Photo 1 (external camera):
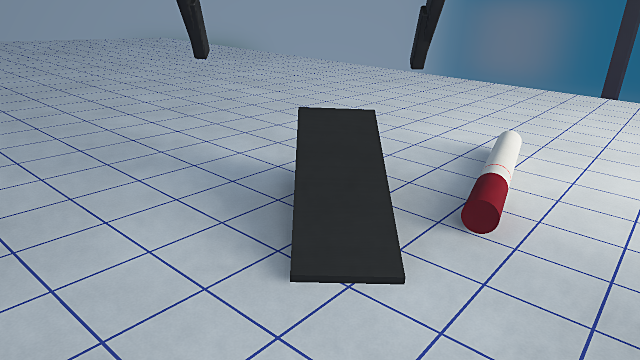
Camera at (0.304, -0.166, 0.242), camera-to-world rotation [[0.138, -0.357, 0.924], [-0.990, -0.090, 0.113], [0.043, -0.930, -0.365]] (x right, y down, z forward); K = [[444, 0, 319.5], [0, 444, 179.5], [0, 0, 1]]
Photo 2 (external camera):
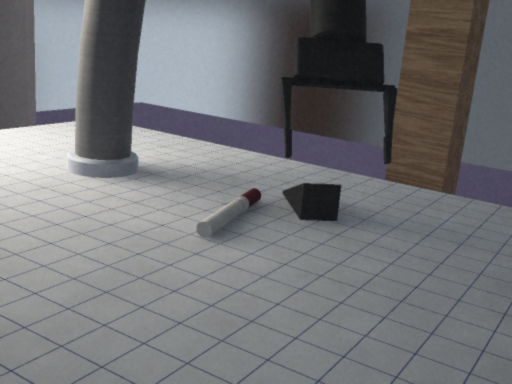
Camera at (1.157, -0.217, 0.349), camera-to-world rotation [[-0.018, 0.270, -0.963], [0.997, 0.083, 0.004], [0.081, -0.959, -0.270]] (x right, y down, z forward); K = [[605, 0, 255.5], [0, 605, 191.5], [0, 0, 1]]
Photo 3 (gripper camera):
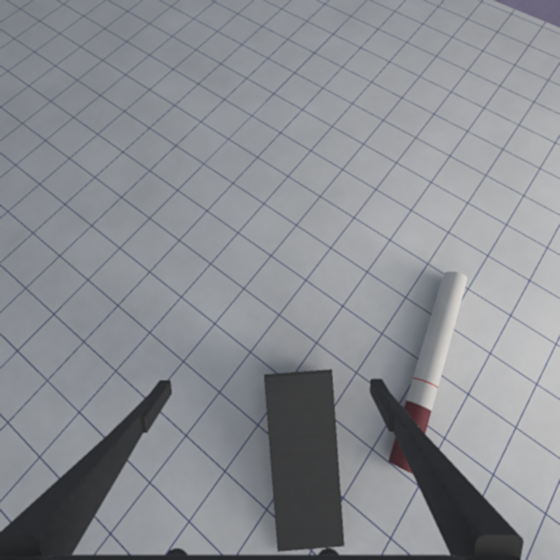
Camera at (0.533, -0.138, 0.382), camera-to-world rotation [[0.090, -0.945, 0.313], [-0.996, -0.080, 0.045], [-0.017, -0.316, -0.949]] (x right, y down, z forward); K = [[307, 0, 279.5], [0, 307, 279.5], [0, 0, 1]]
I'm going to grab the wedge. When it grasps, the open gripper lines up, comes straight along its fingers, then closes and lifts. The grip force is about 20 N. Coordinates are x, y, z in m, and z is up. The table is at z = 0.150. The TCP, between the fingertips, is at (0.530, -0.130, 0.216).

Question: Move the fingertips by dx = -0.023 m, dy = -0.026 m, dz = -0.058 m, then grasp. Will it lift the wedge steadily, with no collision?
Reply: Yes

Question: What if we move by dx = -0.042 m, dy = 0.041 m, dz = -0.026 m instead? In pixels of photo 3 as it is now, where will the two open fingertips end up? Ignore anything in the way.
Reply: (101, 458) and (282, 457)

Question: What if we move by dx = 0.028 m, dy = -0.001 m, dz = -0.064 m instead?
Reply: (210, 345) and (347, 344)
